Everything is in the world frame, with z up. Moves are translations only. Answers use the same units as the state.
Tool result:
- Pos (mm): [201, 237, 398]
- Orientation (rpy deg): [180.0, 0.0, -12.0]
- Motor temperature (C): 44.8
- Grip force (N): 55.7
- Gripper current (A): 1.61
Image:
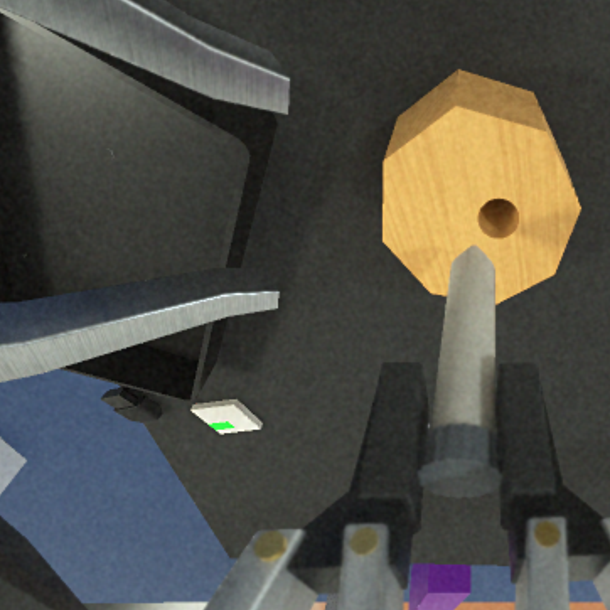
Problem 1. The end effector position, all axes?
[201, 237, 398]

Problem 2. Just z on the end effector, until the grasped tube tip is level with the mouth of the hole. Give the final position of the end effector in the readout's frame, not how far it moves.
[201, 237, 382]

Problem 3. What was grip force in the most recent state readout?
55.7 N
